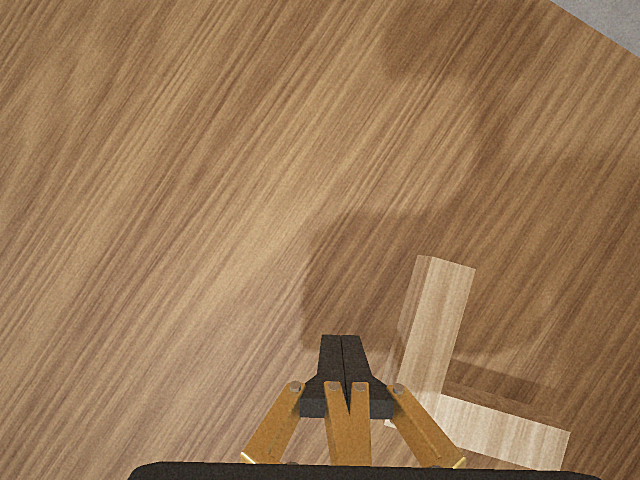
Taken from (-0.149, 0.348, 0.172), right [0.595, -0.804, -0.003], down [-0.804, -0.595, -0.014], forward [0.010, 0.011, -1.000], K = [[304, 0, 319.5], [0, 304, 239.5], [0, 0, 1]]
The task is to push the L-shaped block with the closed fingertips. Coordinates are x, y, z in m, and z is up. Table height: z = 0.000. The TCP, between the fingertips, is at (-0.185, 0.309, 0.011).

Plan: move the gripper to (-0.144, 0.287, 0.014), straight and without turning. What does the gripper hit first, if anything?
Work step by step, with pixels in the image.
Path of the gripper's tip: (340, 342) to (420, 306)
Height above the table: 0.011 m to 0.014 m
After 0.025 m, a finger hits the L-shaped block at (408, 342).
Answer: The L-shaped block
